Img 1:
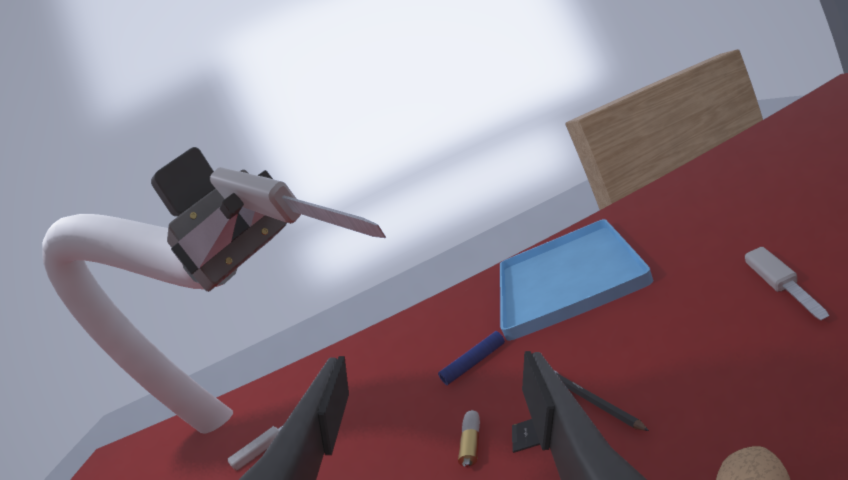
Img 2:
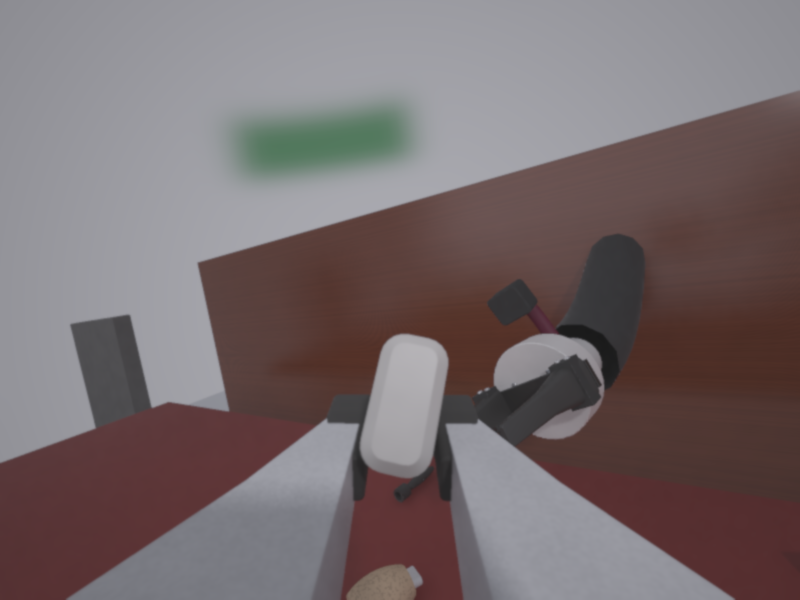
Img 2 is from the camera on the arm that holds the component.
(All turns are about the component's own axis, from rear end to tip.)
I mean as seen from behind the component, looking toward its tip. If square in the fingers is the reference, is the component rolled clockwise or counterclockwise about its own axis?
Clockwise
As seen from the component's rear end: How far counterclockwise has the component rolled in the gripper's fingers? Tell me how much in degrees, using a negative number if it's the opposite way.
-12
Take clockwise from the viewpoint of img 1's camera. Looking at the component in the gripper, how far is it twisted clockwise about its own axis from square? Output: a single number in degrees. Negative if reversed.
-12
